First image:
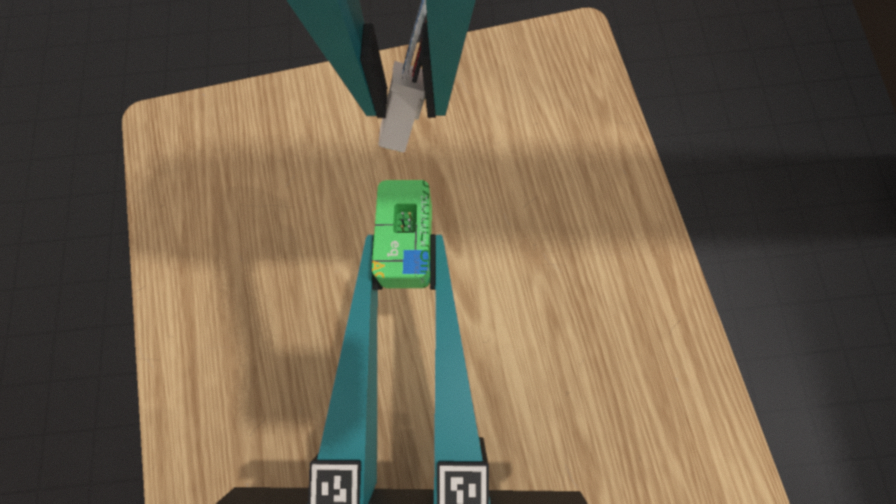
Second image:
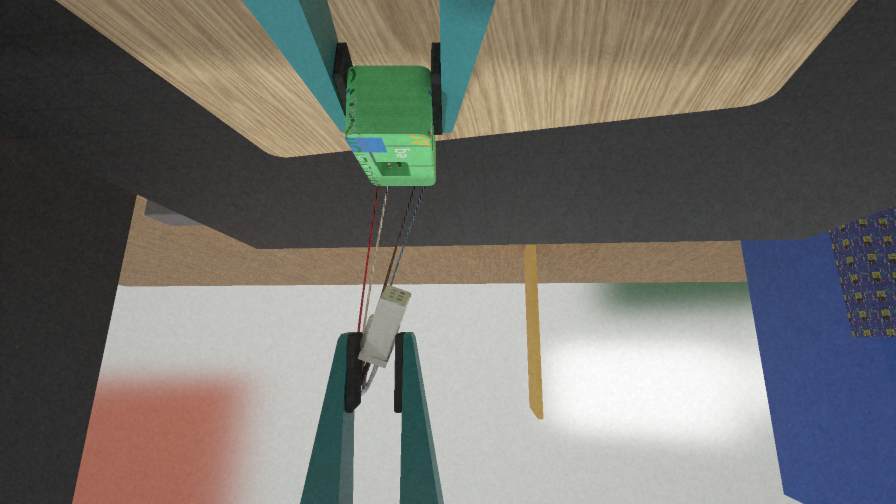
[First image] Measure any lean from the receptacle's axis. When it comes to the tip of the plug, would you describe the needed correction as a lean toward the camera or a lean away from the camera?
Away

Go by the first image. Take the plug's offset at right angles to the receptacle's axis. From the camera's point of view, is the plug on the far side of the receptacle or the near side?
The far side

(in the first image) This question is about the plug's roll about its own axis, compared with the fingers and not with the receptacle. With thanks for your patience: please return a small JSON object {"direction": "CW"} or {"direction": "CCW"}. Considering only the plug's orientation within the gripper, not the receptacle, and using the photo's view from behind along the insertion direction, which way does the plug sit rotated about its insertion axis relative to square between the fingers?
{"direction": "CCW"}

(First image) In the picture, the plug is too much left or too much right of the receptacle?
Too much right

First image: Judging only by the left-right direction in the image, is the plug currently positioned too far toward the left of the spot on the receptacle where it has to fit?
No

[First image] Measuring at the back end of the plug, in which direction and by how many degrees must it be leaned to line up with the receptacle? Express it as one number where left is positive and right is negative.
+25°

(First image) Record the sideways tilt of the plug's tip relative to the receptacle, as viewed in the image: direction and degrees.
Left, 25°

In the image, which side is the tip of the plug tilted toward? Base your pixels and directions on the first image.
Left
